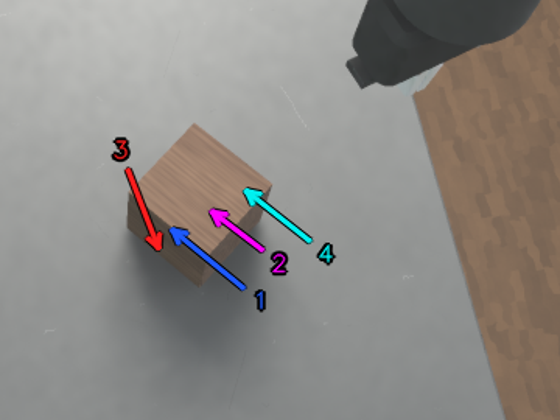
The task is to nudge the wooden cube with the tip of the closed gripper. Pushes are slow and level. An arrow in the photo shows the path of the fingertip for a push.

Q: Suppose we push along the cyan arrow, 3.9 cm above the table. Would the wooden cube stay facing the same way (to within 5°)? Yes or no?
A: No

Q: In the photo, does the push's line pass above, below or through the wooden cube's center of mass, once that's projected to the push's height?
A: Above it

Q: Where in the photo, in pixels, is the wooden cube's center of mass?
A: [196, 206]

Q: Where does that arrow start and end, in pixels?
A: From [309, 240] to [246, 191]
